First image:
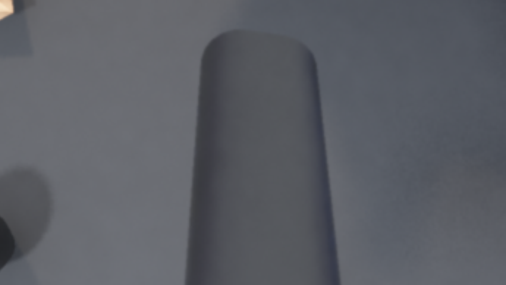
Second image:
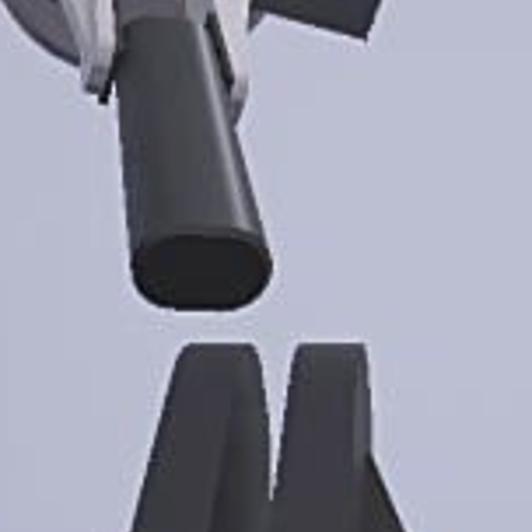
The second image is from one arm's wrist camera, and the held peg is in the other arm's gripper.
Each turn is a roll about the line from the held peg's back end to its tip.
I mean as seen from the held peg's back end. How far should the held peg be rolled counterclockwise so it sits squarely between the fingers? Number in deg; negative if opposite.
+11
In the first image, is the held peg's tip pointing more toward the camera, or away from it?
Away
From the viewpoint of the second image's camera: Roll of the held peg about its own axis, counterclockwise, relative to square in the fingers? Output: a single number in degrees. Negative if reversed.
+11
